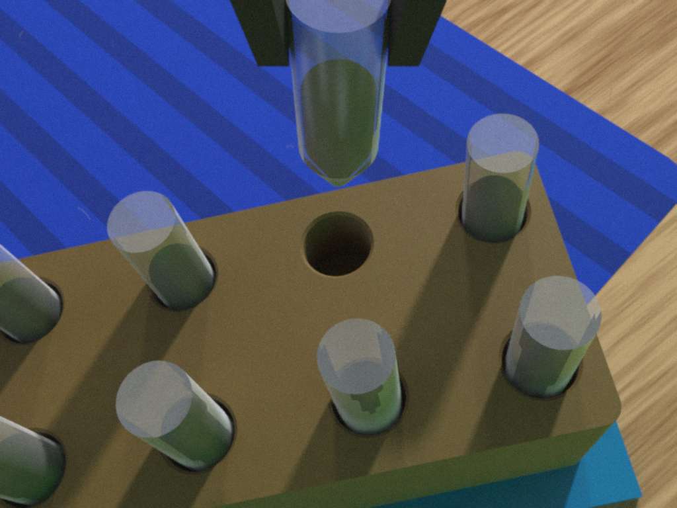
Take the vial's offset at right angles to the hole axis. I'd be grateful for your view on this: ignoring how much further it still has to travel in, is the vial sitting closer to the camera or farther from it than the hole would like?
closer

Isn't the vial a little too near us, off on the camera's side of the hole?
Yes

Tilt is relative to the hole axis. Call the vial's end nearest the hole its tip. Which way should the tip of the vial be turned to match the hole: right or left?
Right

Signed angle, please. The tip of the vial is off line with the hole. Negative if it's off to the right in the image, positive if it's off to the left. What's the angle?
5.8°

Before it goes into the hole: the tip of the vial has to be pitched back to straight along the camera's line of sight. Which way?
Toward the lens

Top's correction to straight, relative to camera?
3.8° away from the camera.

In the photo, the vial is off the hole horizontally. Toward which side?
The right side

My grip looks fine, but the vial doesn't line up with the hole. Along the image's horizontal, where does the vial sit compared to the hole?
To the right of it.
